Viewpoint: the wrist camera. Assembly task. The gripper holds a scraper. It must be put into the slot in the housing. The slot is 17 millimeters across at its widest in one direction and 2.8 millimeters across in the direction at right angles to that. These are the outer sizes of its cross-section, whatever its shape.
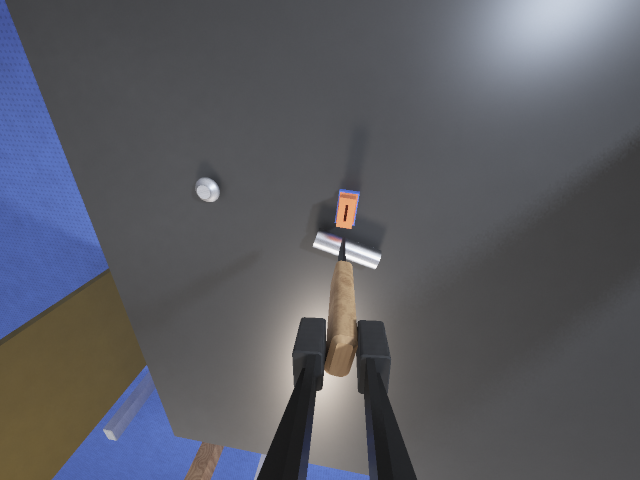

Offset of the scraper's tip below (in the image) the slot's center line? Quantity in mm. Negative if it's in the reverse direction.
12.6

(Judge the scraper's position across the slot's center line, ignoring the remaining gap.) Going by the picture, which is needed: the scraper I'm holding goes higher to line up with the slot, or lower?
higher

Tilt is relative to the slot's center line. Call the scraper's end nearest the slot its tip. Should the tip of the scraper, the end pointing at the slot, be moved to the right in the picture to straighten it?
Yes

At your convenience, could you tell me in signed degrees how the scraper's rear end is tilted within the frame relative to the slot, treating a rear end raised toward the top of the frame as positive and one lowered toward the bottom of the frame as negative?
-5.6°

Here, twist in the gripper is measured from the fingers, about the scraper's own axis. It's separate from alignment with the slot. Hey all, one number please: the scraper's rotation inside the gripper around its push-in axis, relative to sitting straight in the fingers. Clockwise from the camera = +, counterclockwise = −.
12.0°

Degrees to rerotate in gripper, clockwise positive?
-12.0°
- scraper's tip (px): (341, 243)
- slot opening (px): (345, 213)
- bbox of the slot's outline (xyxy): [343, 204, 348, 221]
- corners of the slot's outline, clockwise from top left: (345, 204), (348, 205), (345, 221), (343, 221)
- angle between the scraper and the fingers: 1.1°
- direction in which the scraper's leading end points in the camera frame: [0.08, -0.36, 0.93]
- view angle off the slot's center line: 9.8°
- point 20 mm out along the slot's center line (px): (345, 216)

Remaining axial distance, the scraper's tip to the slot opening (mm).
Unclear when looking along the axis: probably 47 to 76 mm. A look from the side would help.
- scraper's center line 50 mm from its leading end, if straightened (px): (337, 265)
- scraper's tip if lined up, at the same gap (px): (342, 227)
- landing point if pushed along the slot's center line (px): (345, 225)
